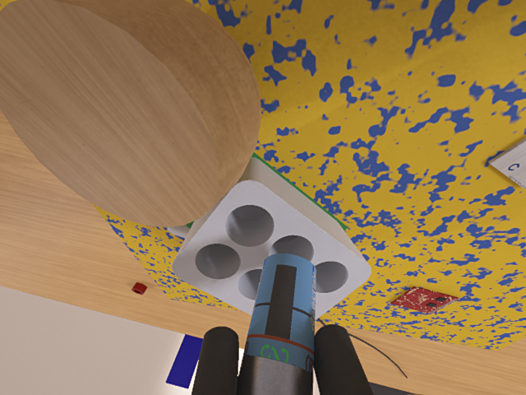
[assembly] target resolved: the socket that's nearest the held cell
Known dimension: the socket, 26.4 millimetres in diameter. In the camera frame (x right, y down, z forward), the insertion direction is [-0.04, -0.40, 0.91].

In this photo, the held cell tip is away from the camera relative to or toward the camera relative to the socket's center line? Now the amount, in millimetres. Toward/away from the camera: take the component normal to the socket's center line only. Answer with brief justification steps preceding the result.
Leading end at (289, 267), socket at (291, 254)
Gap along the axis ≈ 15.9 mm
Pushed straight in, it lands at (284, 247)
Its miss has a component of 8.2 px toward the camera
Scale that way ≈ 1.39 px/mm
Offset = 8.2 / 1.39 = 5.9 mm
=> Toward, 5.9 mm
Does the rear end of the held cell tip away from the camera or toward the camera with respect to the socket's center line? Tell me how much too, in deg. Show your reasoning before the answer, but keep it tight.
If it were straight, the held cell would be seen about 44° from end-on
It's seen about 62° from end-on
Its rear end leans 62 - 44 = 18° away from the camera, so its leading end points toward the camera
=> Away, 18°
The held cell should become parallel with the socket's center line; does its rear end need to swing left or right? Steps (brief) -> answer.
Leading end at (289, 267)
30 mm back along its center line: (280, 337)
If it were straight, that would be at (302, 326)
The difference has a component of 25.1 px left
At about 2.62 px/mm, that's 25.1 / 2.62 = 9.6 mm
Its rear end leans asin(9.6 / 30) = 19° that way, so its leading end points right
=> Right
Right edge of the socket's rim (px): (313, 249)
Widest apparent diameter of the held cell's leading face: 53 px
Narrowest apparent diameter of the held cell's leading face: 25 px
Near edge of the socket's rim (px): (287, 235)
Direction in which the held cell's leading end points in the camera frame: [0.21, -0.68, 0.70]
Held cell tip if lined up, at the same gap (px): (296, 274)
